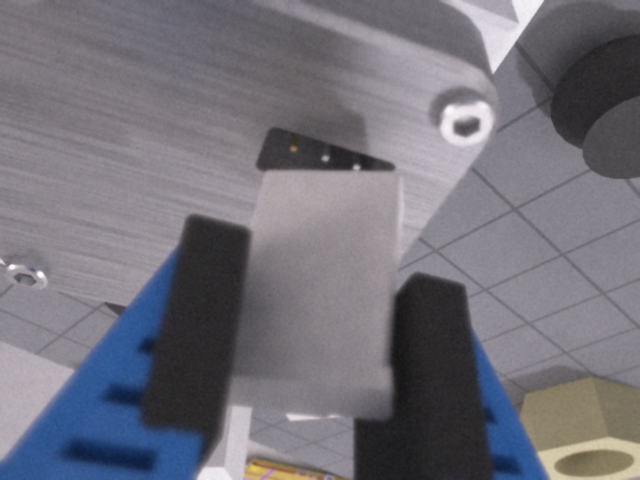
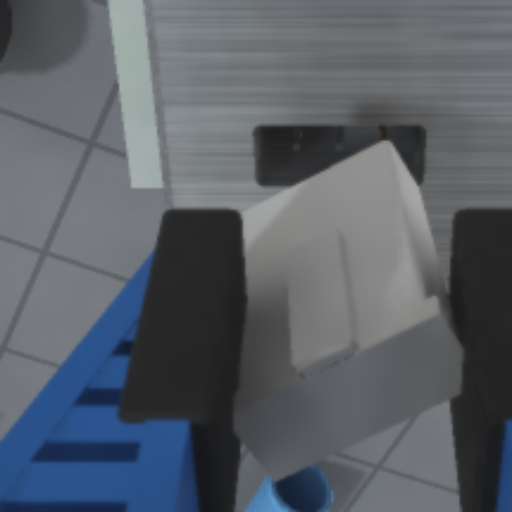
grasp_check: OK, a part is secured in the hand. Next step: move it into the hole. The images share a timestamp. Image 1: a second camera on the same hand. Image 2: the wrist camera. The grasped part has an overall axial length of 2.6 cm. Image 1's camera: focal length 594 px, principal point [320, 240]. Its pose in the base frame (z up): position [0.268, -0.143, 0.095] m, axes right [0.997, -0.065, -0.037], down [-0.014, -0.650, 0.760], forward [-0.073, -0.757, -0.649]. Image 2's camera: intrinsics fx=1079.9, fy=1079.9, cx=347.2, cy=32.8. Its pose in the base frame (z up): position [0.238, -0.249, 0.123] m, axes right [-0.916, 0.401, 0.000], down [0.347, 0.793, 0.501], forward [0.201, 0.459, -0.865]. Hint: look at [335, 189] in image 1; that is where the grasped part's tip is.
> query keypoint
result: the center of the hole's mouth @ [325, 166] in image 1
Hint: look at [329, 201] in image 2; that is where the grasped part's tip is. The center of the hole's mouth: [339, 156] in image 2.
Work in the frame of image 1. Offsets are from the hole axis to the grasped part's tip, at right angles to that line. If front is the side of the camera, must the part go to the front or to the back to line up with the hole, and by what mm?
To the back, 1.1 mm.

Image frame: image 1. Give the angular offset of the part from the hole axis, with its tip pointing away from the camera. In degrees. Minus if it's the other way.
-4.2

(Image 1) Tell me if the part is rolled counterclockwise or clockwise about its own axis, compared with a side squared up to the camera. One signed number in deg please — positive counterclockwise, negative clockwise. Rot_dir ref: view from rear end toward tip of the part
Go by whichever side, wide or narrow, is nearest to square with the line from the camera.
+14.1

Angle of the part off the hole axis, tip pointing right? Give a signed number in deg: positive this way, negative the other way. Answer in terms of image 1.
+6.6

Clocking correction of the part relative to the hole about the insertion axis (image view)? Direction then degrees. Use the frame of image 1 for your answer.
CW 28.0 deg

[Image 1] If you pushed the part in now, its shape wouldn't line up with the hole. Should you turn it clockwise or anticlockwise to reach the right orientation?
Turn it clockwise.

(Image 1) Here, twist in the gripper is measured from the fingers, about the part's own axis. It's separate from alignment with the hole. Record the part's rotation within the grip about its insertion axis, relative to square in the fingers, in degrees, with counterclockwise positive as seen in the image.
+28.2°

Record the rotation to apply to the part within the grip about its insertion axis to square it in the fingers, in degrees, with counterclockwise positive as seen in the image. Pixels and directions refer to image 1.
-28.2°

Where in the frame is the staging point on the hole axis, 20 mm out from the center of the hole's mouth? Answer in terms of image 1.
[318, 300]

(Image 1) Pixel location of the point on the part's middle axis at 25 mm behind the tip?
[298, 392]

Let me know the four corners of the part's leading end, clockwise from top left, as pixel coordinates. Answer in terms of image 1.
[264, 168], [401, 169], [403, 209], [276, 206]

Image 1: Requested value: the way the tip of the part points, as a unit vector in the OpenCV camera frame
[0.15, -0.80, 0.59]

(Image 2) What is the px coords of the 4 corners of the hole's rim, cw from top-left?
[252, 124], [426, 124], [423, 187], [255, 187]

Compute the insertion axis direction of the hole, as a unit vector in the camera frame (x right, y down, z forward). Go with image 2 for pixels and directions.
[0.00, -0.50, 0.87]

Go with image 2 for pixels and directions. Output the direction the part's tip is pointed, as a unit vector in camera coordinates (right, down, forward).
[-0.08, -0.40, 0.91]

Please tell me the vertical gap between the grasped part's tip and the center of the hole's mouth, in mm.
5.0 mm

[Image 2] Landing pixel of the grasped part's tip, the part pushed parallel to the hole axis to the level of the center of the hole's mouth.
[330, 168]

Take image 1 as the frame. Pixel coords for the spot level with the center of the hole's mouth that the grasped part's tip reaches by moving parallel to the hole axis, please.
[336, 160]

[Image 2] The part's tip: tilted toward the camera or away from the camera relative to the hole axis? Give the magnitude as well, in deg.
away, 6.2 deg

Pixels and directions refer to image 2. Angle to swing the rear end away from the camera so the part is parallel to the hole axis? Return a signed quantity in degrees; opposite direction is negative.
+6.2
